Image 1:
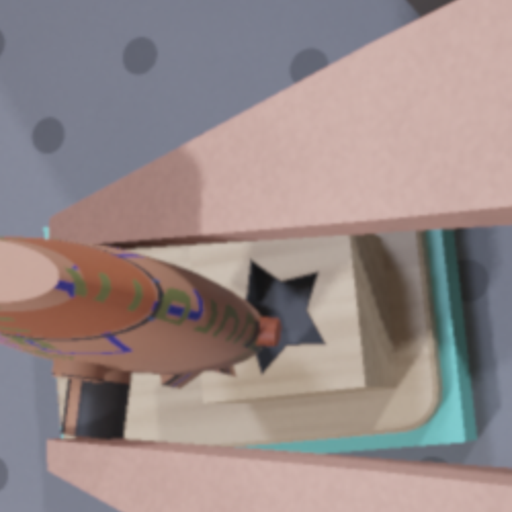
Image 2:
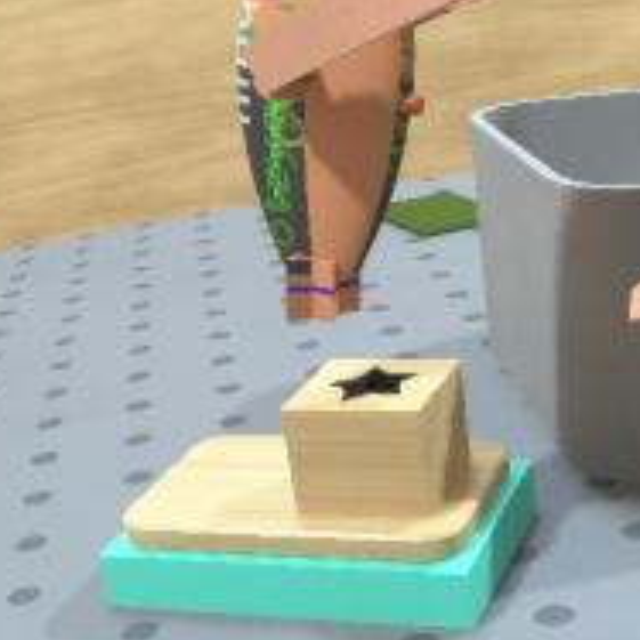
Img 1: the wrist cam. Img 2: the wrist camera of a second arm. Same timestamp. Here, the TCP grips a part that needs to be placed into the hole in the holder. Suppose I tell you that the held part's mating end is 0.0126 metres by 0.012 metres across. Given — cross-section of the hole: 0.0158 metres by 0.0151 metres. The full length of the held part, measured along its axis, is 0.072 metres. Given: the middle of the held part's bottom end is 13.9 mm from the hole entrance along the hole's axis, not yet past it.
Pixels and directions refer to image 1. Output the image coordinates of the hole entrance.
(274, 314)

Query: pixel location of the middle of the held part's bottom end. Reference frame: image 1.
(202, 343)

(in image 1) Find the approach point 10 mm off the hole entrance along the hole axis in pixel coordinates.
(250, 309)

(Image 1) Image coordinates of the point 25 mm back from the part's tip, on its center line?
(147, 325)

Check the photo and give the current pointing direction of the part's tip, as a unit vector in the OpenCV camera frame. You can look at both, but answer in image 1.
[0.33, 0.10, 0.94]

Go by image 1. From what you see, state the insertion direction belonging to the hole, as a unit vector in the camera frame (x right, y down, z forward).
[0.44, 0.05, 0.90]

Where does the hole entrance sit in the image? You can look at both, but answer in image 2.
(372, 383)

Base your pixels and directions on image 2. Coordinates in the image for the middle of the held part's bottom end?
(319, 311)

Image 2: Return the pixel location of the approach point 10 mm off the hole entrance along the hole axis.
(365, 326)

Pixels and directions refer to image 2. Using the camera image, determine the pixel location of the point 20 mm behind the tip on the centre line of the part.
(320, 189)

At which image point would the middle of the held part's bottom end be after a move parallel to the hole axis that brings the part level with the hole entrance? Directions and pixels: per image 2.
(331, 392)

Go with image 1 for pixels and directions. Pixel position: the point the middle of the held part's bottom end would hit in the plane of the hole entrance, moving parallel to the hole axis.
(238, 348)

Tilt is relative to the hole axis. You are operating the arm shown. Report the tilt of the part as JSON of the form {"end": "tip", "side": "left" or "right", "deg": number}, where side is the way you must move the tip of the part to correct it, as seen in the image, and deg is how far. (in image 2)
{"end": "tip", "side": "right", "deg": 7}

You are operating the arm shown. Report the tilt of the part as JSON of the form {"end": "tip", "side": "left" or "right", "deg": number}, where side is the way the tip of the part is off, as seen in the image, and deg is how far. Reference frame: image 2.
{"end": "tip", "side": "left", "deg": 7}

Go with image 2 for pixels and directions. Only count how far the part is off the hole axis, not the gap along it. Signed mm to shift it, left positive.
-6.9 mm

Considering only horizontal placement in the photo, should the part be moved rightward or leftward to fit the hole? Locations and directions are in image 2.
It should be moved rightward.

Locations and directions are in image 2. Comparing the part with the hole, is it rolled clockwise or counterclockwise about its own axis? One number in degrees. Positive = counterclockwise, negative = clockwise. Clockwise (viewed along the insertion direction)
-12

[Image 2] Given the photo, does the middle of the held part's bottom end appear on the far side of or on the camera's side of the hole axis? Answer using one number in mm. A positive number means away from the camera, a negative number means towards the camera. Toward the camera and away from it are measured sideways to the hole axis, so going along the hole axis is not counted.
-1.5
